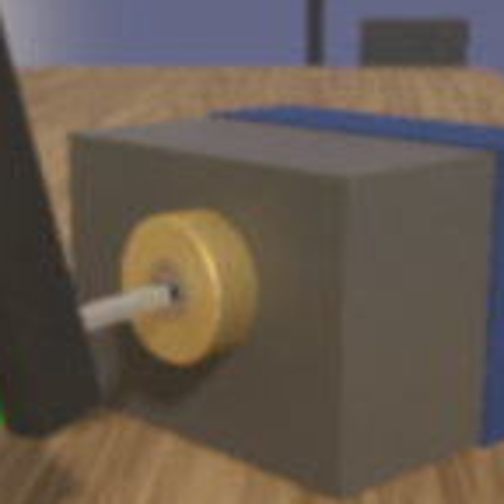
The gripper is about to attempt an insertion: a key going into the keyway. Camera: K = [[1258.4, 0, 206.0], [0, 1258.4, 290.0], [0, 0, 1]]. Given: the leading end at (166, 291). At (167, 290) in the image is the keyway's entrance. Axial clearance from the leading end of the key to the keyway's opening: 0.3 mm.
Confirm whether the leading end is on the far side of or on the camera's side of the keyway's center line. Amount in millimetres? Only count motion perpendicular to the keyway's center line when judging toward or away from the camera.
camera's side, 0.1 mm
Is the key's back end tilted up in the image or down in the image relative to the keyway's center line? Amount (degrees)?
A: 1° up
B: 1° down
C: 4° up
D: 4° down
D
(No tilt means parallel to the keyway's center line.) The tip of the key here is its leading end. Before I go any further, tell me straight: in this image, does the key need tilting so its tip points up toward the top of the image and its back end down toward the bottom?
No
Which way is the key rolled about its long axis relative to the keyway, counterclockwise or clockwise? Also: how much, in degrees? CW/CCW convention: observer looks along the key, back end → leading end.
Hard to tell from this view: probably between 14° clockwise and 25° counterclockwise. I'd look again from closer, or from another side.
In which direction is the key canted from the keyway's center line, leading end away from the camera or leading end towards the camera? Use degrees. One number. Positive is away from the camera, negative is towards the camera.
7
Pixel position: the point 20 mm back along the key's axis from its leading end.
(93, 314)
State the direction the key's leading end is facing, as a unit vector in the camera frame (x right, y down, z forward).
[0.64, -0.21, 0.74]
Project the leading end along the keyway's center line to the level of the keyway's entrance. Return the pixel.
(167, 291)
